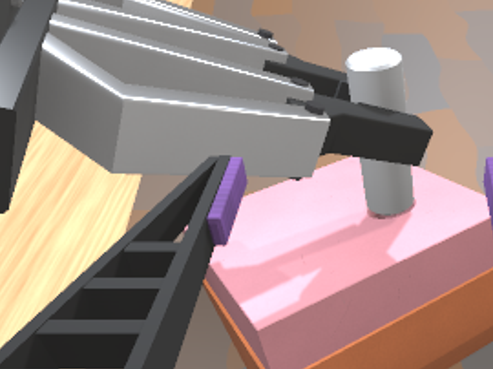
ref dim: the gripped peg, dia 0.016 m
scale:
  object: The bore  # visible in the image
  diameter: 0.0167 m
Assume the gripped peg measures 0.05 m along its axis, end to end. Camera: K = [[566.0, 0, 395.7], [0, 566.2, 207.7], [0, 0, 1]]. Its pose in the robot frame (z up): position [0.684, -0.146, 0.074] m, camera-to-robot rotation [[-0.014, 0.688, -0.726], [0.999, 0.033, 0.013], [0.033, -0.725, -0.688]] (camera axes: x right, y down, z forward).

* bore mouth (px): (390, 205)
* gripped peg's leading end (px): (390, 202)
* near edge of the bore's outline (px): (392, 216)
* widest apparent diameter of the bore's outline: 48 px
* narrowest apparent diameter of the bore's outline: 21 px
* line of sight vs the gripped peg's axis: 54.6°
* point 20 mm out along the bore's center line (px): (379, 151)
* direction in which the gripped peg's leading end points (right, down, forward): [0.09, 0.80, 0.59]
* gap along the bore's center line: 3.9 mm
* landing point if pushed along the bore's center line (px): (392, 212)
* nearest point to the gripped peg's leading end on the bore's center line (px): (388, 195)

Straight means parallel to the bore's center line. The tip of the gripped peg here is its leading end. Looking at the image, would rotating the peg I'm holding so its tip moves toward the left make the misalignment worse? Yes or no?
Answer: Yes

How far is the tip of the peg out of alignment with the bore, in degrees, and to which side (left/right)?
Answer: 3.2 degrees, left

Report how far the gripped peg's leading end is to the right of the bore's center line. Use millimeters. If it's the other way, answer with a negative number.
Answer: 0.3

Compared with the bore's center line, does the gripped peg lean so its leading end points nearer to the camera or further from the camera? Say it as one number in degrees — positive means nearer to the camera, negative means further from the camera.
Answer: -10.0

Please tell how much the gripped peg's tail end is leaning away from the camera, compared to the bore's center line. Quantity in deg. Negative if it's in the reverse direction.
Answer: -10.0

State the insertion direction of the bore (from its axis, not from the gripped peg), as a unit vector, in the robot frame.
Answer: [0.28, 0.20, -0.94]

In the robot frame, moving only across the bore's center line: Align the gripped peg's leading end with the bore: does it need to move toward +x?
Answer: no

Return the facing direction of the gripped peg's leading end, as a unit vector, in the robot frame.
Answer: [0.12, 0.12, -0.98]

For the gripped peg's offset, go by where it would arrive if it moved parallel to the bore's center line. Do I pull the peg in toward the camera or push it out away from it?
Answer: Push it out away from the camera, 5.2 mm.

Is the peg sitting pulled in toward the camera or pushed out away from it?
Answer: Pulled in toward the camera, 5.2 mm.
